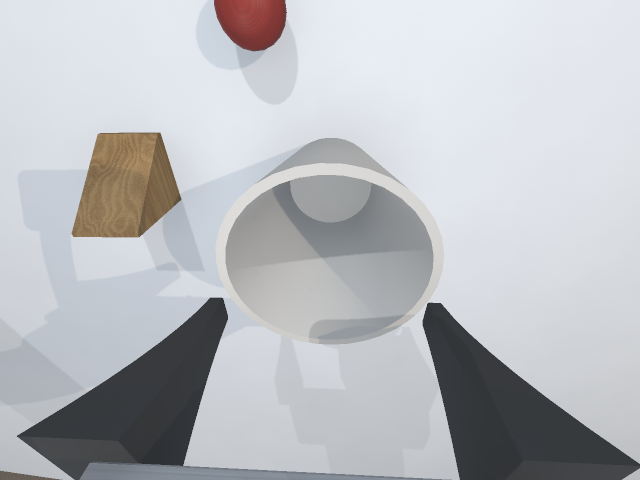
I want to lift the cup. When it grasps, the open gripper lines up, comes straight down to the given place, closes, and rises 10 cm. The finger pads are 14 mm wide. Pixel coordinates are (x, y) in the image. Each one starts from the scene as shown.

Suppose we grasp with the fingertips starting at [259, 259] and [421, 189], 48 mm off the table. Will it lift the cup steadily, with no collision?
Yes.

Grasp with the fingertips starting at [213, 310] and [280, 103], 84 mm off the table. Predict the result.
It slips out as the fingers close.

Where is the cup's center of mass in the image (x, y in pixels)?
[329, 214]

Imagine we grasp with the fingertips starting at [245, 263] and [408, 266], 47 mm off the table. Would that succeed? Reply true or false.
true

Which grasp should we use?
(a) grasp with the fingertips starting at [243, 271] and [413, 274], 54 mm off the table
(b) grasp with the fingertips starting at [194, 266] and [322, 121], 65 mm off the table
(a)

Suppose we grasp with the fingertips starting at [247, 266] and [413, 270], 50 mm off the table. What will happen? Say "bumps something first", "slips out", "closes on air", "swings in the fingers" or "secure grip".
secure grip

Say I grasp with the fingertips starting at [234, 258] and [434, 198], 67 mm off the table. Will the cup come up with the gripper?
Yes.
